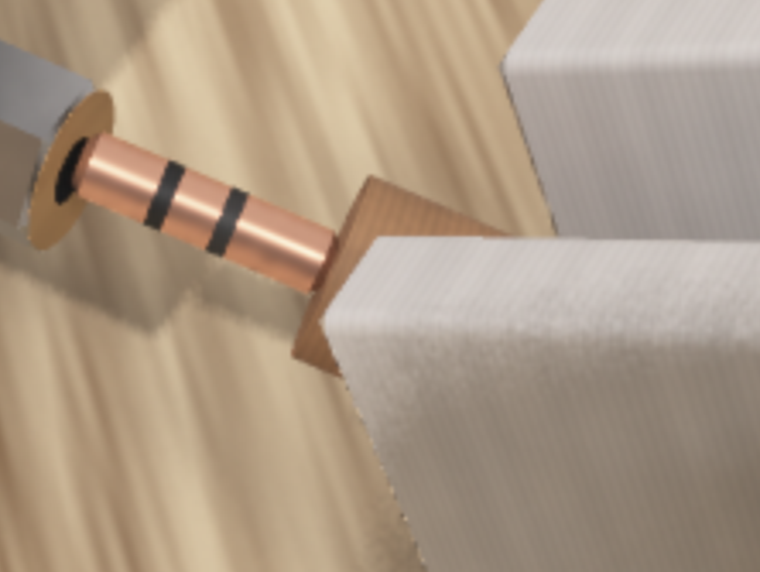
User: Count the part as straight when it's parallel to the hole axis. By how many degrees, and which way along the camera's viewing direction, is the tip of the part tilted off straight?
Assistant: 17° toward the camera
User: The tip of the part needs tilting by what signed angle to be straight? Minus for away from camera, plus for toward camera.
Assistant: -17°
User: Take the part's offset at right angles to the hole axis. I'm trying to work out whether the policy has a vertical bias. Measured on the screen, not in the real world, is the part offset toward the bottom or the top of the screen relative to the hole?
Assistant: Top
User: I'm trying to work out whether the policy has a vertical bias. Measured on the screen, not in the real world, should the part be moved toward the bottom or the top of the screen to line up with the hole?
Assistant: Bottom
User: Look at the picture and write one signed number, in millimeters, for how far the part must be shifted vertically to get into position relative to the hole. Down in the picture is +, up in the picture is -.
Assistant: +0.7 mm
